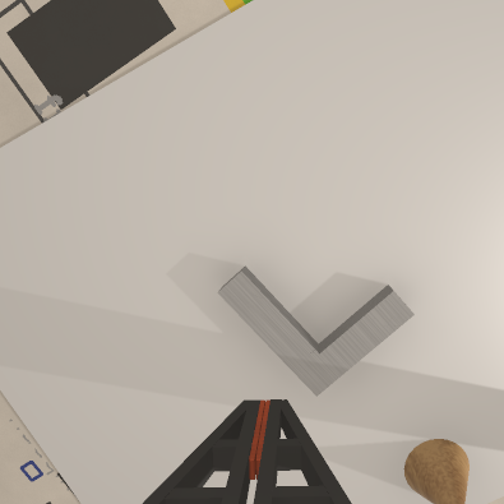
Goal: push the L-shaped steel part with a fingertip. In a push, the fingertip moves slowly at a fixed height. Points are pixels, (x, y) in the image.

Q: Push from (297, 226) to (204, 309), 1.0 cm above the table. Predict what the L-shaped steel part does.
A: It slides, and turns counterclockwise by about 25° (seen from above).
